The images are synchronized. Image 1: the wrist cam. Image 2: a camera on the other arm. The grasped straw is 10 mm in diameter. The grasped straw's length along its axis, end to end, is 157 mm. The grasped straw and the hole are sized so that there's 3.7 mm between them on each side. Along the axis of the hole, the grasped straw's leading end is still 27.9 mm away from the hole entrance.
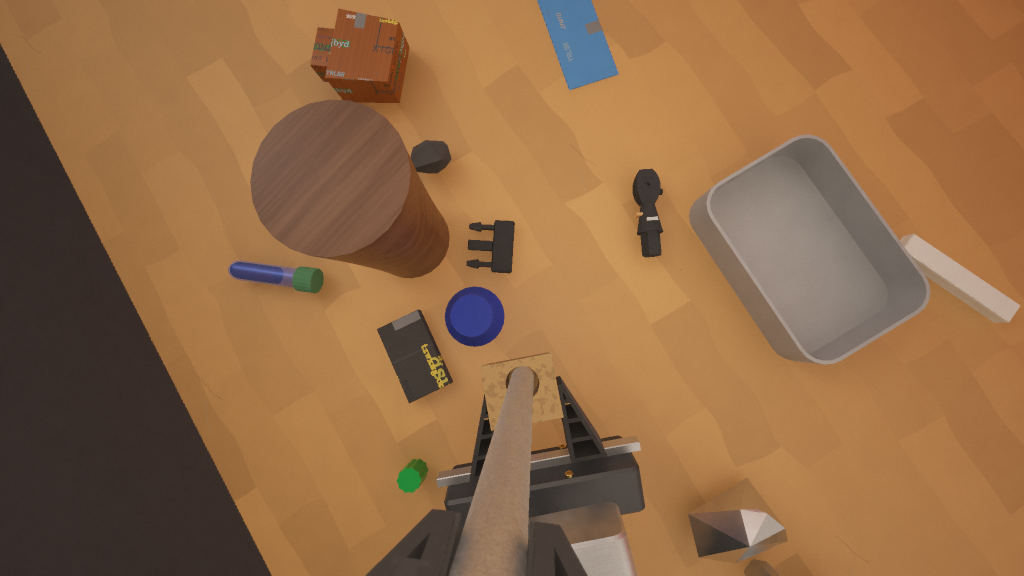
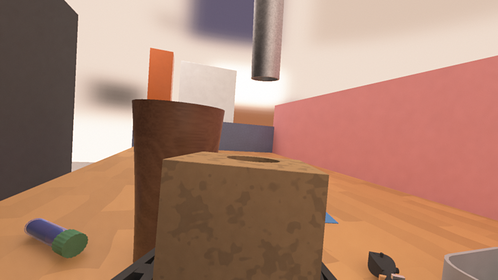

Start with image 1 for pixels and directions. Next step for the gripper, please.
Swing the grasped straw's tail end 7 deg toward the top of the picture, pivoting on its tip. Move the grasped straw 5.0 mm toward the bottom of the picture. Then guide it straight in.
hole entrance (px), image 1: (522, 383)
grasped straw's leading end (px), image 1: (522, 377)
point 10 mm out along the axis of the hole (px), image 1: (521, 384)
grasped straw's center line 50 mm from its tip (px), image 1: (517, 406)
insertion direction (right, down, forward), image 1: [0.05, 0.14, 0.99]
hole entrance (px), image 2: (253, 158)
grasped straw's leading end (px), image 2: (265, 79)
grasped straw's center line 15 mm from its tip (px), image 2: (267, 34)
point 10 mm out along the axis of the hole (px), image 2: (255, 128)
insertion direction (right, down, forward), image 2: [-0.08, 1.00, 0.00]
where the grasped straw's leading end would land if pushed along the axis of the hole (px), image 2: (258, 158)
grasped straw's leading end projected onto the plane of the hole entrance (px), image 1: (523, 373)

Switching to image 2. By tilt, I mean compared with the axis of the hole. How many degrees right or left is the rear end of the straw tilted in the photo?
2° left.

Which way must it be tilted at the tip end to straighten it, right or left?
left
